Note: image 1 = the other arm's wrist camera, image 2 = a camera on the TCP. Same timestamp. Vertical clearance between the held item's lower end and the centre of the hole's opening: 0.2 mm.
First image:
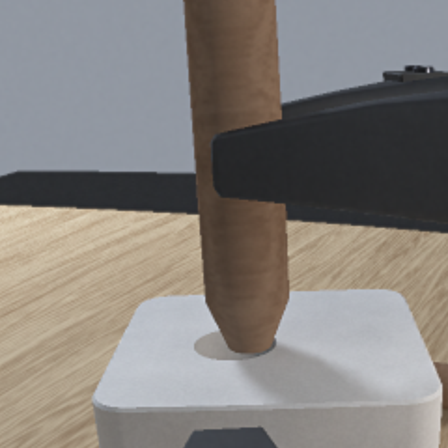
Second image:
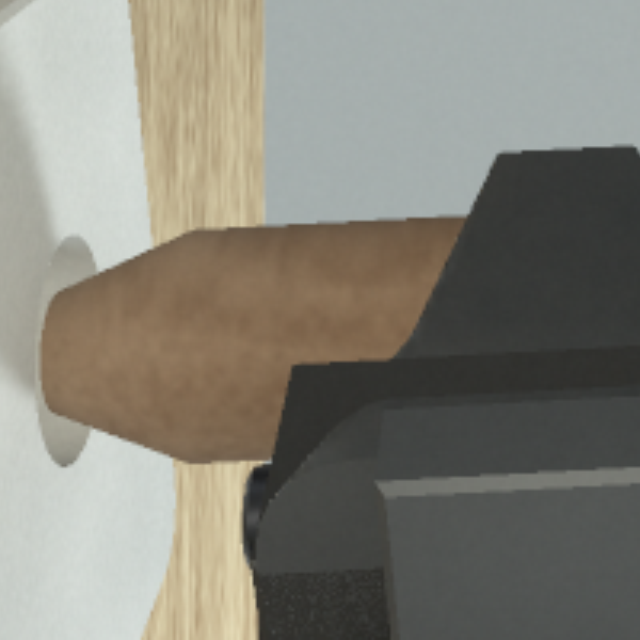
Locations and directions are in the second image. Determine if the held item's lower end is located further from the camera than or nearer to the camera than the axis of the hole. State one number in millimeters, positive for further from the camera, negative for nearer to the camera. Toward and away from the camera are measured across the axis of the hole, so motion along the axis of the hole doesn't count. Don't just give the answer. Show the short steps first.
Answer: The second image: tip at (59, 351), hole at (71, 348)
The first image: tip at (249, 345), hole at (235, 343)
Let g be the gap along the axis, d the offset away from the second image's camera, and s the offset downward in the second image
s ≈ 0.3 mm
In the second image it looks -1.2 mm out along the axis: 0.96 g + 0.3 d = -1.2
In the first image it looks 3.9 mm across the axis (right is positive): -0.86 d + 0.51 s = 3.9
Solving: g = 0.1 mm, d = -4.4 mm
So: -4.4
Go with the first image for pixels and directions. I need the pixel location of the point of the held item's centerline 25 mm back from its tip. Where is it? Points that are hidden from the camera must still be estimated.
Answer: (244, 255)
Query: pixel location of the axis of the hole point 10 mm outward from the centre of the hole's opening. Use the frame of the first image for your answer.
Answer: (233, 309)
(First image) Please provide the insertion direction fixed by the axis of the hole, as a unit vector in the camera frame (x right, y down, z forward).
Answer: [0.06, 0.93, 0.37]
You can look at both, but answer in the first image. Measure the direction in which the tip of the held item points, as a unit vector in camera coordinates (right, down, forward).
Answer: [0.06, 0.93, 0.37]
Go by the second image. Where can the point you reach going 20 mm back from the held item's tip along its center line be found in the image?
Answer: (261, 340)
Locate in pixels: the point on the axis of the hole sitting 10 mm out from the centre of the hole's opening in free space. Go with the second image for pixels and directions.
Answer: (169, 343)
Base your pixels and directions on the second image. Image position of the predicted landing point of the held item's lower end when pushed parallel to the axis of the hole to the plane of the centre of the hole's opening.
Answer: (57, 351)
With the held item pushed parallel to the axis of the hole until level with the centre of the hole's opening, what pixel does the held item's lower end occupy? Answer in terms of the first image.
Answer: (249, 345)
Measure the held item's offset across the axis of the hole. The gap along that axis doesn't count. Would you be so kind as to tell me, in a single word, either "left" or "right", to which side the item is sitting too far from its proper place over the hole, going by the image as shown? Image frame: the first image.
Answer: right
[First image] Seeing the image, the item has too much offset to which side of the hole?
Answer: The right
